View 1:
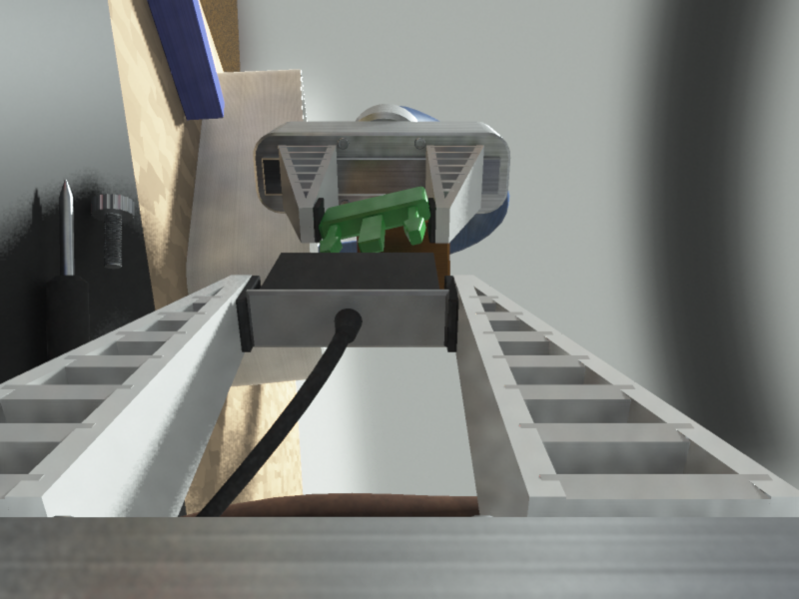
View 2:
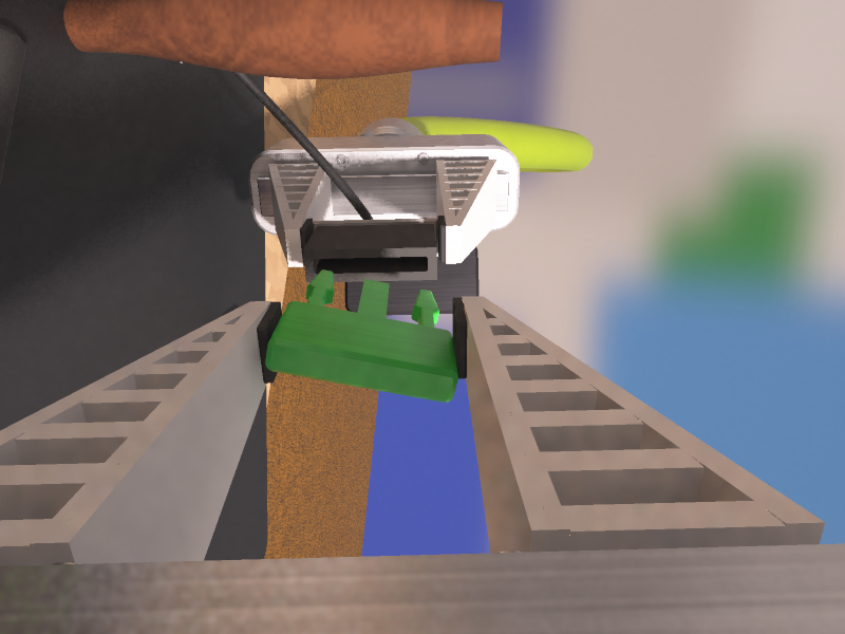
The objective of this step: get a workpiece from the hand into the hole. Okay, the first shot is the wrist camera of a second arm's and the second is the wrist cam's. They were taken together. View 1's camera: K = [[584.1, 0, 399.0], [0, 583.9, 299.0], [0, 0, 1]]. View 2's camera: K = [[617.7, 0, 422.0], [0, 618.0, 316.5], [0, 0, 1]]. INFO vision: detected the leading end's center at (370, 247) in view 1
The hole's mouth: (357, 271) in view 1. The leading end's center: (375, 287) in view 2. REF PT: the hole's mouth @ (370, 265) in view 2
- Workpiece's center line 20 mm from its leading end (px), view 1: (373, 227)
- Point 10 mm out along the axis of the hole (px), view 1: (360, 258)
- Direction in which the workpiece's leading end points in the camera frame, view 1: [0.00, 0.39, -0.92]
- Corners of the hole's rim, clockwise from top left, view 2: (313, 258), (427, 256), (428, 271), (314, 274)
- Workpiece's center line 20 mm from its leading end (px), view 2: (370, 318)
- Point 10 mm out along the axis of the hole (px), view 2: (368, 276)
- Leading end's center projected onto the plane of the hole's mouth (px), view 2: (379, 265)
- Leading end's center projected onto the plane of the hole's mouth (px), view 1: (367, 270)

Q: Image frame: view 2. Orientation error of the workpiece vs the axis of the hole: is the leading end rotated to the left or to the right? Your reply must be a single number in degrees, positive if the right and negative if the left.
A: 0

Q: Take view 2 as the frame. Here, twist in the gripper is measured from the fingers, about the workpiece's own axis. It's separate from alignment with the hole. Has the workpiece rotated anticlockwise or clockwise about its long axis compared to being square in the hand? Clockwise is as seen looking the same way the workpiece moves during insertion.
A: Clockwise

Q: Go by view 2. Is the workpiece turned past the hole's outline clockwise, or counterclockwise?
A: clockwise

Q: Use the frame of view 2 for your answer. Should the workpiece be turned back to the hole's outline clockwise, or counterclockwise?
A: counterclockwise

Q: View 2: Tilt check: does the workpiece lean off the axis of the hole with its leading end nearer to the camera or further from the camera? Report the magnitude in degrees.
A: 0°

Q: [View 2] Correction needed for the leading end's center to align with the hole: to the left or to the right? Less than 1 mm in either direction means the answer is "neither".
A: Left
